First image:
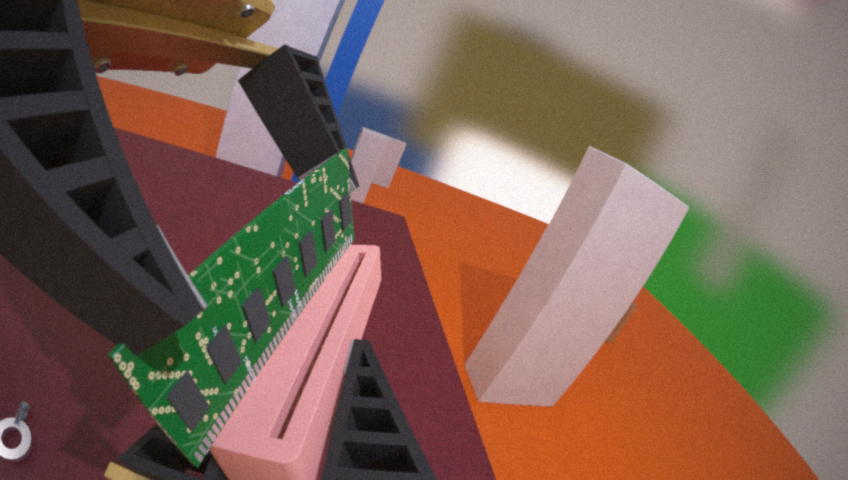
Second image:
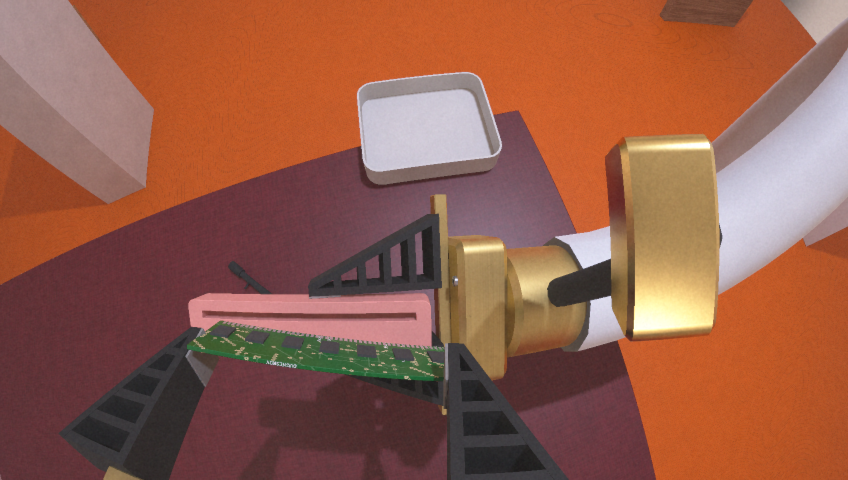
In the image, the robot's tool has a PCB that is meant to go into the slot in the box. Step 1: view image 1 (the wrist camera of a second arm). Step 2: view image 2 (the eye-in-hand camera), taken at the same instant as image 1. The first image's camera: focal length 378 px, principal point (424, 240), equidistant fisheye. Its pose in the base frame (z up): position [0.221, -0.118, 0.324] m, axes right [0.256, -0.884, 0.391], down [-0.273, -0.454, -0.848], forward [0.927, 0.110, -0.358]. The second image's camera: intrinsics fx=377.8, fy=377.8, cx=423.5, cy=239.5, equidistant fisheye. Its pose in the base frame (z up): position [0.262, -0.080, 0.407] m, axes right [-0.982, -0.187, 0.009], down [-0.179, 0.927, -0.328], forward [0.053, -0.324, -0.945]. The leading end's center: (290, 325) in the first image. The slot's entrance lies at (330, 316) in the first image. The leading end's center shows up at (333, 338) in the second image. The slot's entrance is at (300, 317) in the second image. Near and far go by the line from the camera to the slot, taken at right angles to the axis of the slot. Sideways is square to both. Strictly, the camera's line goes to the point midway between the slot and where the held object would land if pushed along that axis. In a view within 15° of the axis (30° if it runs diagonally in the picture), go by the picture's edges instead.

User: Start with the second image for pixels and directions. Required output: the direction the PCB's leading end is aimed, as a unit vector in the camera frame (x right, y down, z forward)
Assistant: [-0.18, -0.03, 0.98]
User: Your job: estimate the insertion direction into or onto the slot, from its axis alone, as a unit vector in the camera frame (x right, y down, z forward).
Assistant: [-0.05, -0.06, 1.00]
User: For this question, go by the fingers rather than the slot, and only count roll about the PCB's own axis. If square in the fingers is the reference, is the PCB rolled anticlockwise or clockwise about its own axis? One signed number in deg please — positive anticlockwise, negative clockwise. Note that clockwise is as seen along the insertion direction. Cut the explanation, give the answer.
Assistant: -7
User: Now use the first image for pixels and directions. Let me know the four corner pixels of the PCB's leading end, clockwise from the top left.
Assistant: (348, 242), (351, 243), (203, 458), (198, 456)
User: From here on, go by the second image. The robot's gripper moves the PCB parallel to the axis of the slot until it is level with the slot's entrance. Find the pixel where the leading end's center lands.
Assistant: (335, 333)
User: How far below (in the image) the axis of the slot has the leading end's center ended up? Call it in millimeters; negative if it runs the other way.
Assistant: 7.0
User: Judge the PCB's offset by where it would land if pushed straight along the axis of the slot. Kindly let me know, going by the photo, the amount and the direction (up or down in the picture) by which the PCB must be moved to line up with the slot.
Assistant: Up, 7.0 mm
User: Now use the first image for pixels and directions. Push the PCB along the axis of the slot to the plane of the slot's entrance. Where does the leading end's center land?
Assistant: (294, 343)
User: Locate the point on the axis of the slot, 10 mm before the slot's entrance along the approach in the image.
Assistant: (327, 290)
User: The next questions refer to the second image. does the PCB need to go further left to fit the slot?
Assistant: yes
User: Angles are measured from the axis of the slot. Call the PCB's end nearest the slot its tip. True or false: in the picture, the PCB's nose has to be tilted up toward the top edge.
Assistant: True
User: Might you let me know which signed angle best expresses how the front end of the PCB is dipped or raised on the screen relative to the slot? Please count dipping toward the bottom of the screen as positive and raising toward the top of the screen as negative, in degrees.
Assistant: +2°
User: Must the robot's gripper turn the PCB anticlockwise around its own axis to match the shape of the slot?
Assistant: Yes
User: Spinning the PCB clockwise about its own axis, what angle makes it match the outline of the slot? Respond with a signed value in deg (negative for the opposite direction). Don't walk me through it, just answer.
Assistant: -9
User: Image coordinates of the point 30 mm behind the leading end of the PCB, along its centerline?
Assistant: (328, 363)
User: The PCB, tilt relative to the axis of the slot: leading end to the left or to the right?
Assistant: Left
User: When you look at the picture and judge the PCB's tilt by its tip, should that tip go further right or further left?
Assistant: The tip should go further right.
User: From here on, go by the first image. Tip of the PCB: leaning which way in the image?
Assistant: Right
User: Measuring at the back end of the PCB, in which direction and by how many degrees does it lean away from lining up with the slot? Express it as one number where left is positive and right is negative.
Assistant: +2°
